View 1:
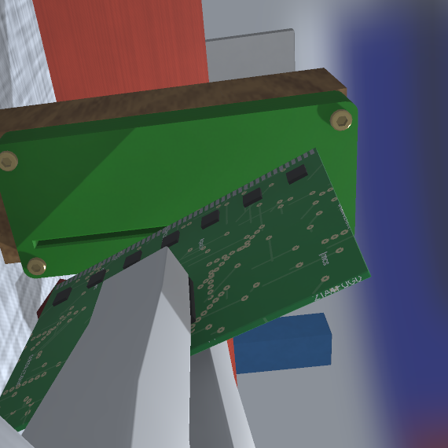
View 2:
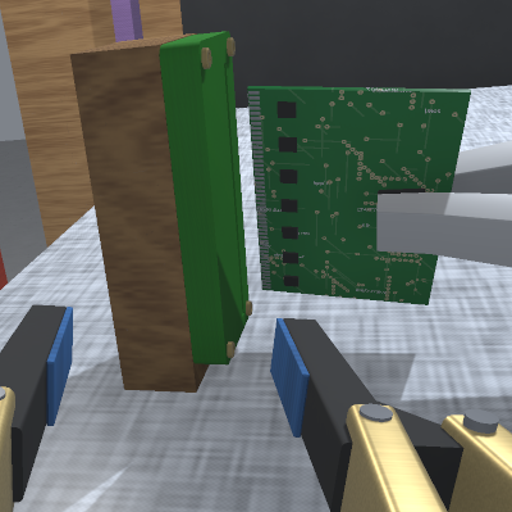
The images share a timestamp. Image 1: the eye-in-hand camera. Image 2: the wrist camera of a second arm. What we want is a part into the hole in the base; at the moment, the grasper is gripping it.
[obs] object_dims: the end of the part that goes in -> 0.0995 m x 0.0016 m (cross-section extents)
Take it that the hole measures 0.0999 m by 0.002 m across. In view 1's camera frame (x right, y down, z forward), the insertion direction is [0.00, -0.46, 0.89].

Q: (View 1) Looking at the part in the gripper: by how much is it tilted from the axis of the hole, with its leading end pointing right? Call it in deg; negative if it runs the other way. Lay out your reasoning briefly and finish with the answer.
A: Leading end at (175, 224)
10 mm back along its center line: (172, 238)
If it were straight, that would be at (175, 239)
The difference has a component of 3.0 px left
At about 3.24 px/mm, that's 3.0 / 3.24 = 0.9 mm
Its tail end leans asin(0.9 / 10) = 5° that way, so its leading end points right
Answer: 5
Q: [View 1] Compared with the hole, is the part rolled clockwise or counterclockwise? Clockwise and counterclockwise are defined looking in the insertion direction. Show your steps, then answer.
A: Across its leading end, its midline runs from (62, 284) to (308, 153)
Matched to the hole, that would run from (36, 234) to (324, 213)
So it's rolled about 25° counterclockwise
Answer: counterclockwise
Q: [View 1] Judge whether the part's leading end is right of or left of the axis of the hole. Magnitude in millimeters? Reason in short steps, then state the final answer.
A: Leading end at (175, 224), hole at (176, 228)
Gap along the axis ≈ 9.6 mm
Pushed straight in, it lands at (175, 211)
Its miss has a component of 1.3 px left
Scale that way ≈ 2.92 px/mm
Offset = 1.3 / 2.92 = 0.4 mm
Answer: 0.4 mm left
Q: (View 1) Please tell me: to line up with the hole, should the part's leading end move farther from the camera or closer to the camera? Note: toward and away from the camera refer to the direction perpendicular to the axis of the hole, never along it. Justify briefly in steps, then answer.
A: View 1: leading end at (175, 224), hole at (176, 228)
View 2: leading end at (256, 202), hole at (234, 198)
Let g be the gap along the axis, d the offset away from view 1's camera, and s the offset to the right in view 1
s ≈ -0.4 mm
In view 1 it looks -1.4 mm out along the axis: 0.47 g + 0.88 d = -1.4
In view 2 it looks 8.1 mm out along the axis: 0.98 g + 0.2 d - 0.03 s = 8.1
Solving: g = 9.6 mm, d = -6.7 mm
Answer: farther
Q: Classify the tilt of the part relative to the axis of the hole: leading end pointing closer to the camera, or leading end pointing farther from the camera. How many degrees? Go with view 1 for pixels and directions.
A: 1° farther
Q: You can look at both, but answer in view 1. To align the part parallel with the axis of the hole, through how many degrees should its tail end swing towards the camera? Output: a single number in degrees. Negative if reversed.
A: -1
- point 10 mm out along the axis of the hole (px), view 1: (177, 242)
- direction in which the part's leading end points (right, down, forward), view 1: [0.09, -0.45, 0.89]
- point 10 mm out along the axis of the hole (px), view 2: (259, 197)
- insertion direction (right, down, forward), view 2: [-0.96, -0.02, 0.29]
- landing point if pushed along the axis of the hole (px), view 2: (231, 202)
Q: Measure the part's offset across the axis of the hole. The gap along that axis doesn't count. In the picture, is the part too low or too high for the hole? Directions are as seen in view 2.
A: It's too low in the picture.
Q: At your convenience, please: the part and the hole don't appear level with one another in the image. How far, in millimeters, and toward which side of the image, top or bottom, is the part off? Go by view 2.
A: Toward the bottom, 1.5 mm
